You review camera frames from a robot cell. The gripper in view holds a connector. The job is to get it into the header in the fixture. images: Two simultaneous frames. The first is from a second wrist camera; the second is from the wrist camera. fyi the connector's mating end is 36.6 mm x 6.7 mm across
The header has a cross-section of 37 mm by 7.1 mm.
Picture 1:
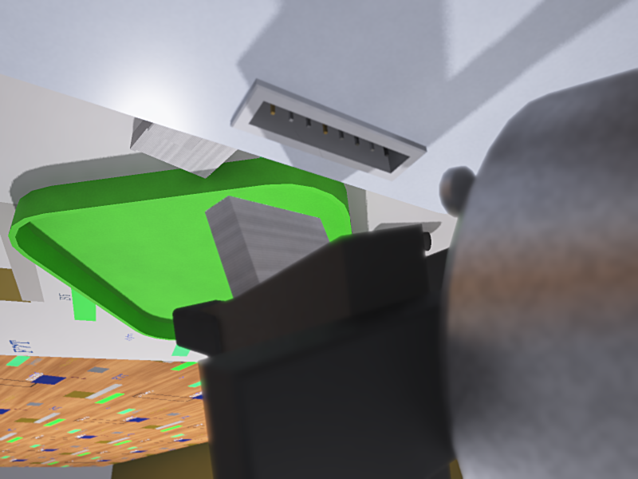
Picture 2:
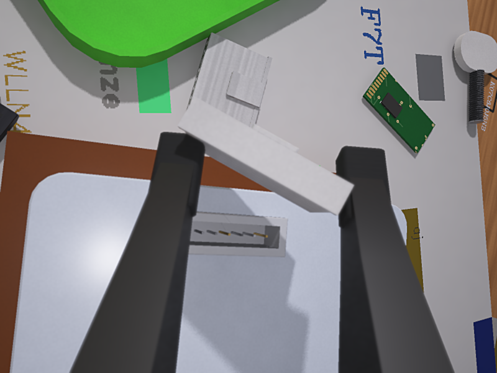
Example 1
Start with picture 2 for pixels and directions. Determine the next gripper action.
Swing the connector's rear end 21 degrees away from the viewer, pivoting on its leading end. Roll it 25 degrees anticlockwise, as seen from its rear end. Shift the connector 19 mm toward the bottom of the picture and 7 mm toward the viewer. Then guide it straight in.

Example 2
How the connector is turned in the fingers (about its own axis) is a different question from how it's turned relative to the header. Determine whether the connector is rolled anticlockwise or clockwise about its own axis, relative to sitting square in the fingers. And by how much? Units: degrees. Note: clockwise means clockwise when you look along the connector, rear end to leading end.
Clockwise, 25 degrees
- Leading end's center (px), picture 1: (269, 214)
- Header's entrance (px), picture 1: (334, 141)
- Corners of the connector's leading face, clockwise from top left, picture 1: (204, 210), (228, 194), (319, 217), (299, 228)
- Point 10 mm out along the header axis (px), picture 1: (338, 178)
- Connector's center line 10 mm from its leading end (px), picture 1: (284, 253)
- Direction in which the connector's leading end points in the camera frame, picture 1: [-0.36, -0.89, 0.28]
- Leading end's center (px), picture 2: (259, 171)
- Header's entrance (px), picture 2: (224, 234)
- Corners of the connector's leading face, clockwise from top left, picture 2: (210, 130), (320, 192), (309, 212), (198, 150)
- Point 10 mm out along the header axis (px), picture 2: (235, 237)
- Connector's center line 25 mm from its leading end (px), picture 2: (264, 158)
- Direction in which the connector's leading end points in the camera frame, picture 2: [-0.01, 0.07, 1.00]
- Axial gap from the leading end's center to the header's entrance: 9 mm
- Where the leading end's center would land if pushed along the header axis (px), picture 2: (248, 173)
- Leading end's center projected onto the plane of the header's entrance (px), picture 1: (269, 182)
